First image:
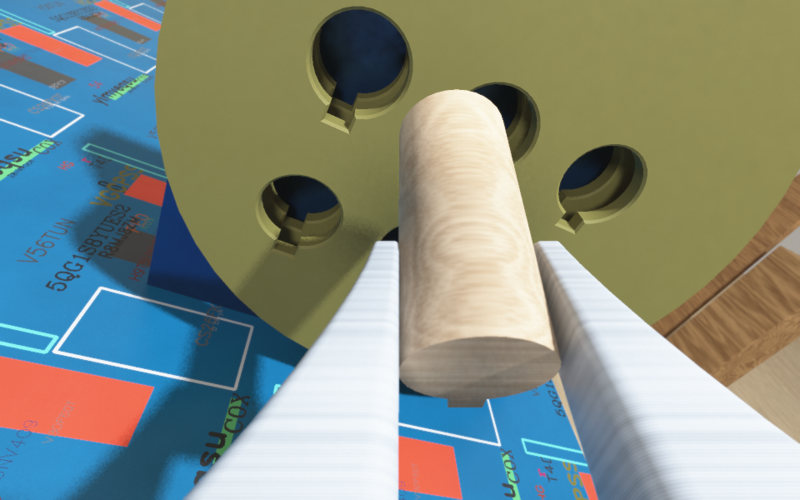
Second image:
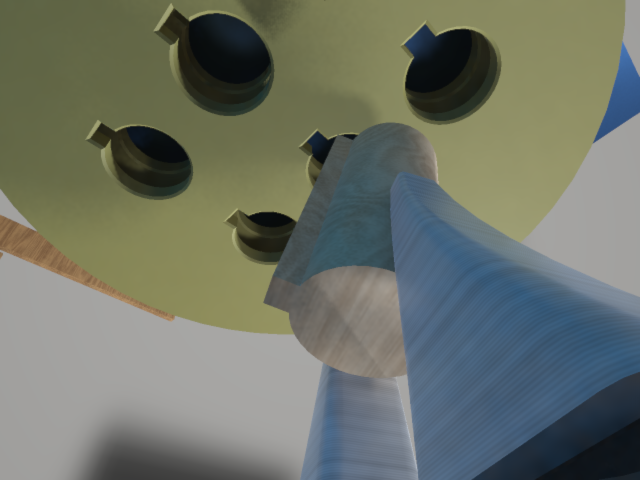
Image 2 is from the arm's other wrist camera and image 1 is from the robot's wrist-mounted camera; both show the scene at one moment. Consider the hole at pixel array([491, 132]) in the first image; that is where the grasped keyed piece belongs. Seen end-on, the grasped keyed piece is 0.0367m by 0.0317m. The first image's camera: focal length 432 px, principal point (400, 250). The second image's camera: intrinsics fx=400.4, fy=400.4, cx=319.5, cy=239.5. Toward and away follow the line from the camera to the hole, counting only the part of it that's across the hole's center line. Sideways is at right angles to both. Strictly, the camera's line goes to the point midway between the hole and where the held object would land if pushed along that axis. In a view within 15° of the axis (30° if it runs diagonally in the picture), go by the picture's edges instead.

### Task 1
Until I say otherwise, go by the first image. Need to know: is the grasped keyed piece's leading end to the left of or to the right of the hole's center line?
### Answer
Left
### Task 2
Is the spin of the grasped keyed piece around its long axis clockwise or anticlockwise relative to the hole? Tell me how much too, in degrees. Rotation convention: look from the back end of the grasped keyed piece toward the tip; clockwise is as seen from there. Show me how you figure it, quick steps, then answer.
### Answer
Across its tip, its midline runs from (399, 136) to (502, 136)
Matched to the hole, that would run from (405, 117) to (493, 154)
So it's rolled about 26° anticlockwise
So: Anticlockwise, 26°
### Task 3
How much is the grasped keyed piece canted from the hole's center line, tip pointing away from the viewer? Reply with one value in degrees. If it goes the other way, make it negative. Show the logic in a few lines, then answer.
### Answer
Tip at (451, 136)
50 mm back along its center line: (466, 270)
If it were straight, that would be at (481, 225)
The difference has a component of 41.3 px away from the viewer
At about 3.61 px/mm, that's 41.3 / 3.61 = 11.4 mm
Its back end leans asin(11.4 / 50) = 13° that way, so its tip points toward the viewer
So: -13
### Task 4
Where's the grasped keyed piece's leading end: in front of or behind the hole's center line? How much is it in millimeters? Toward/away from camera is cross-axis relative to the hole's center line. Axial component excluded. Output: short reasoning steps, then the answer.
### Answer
The first image: tip at (451, 136), hole at (491, 132)
The second image: tip at (389, 167), hole at (347, 171)
Let g be the gap along the axis, d the offset away from the first image's camera, and s the offset to the right in the first image
s ≈ -12.4 mm
In the first image it looks -5.3 mm out along the axis: 0.41 g + 0.91 d + 0.08 s = -5.3
In the second image it looks 1.6 mm out along the axis: 0.55 g - 0.01 d + 0.83 s = 1.6
Solving: g = 21.4 mm, d = -14.4 mm
So: In front, 14.4 mm
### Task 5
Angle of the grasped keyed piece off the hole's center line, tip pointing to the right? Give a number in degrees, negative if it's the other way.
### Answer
9
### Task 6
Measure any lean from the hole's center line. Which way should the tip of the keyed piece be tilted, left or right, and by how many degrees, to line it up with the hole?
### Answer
Left, 9 degrees
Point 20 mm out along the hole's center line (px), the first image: (504, 155)
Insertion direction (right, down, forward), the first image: [-0.03, -0.59, 0.81]
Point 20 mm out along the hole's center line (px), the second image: (352, 200)
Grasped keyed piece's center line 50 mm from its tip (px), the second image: (376, 253)
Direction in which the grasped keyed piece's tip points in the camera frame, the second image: [0.20, -0.57, 0.79]
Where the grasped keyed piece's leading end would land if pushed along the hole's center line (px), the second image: (379, 137)
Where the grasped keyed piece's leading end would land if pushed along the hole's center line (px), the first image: (443, 113)
